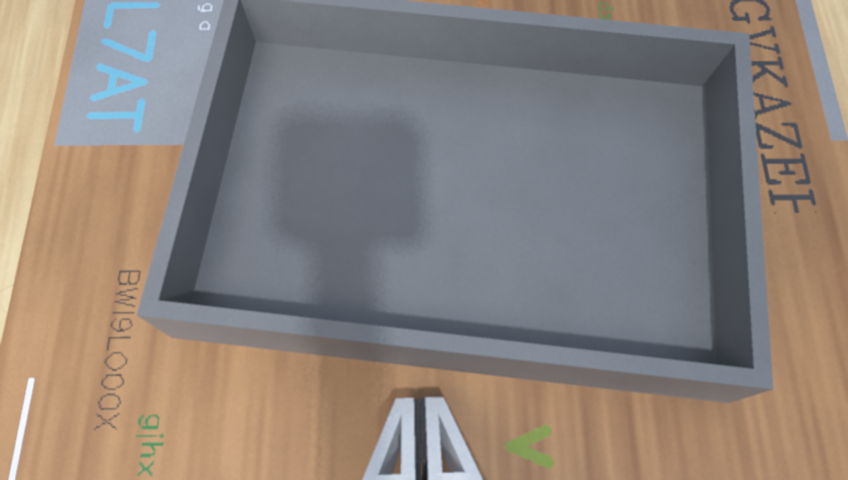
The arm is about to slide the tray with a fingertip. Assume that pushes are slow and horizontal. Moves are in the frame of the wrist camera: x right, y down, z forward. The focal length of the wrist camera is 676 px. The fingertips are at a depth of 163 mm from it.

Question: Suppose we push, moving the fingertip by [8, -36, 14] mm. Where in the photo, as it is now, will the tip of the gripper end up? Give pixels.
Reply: [450, 258]

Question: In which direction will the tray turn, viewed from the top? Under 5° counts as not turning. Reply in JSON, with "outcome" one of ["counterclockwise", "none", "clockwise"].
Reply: {"outcome": "none"}

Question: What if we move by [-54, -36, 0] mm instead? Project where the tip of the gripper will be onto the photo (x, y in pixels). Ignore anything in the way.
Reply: [197, 261]

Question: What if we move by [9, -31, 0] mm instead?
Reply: [458, 282]

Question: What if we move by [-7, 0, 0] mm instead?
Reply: [392, 409]
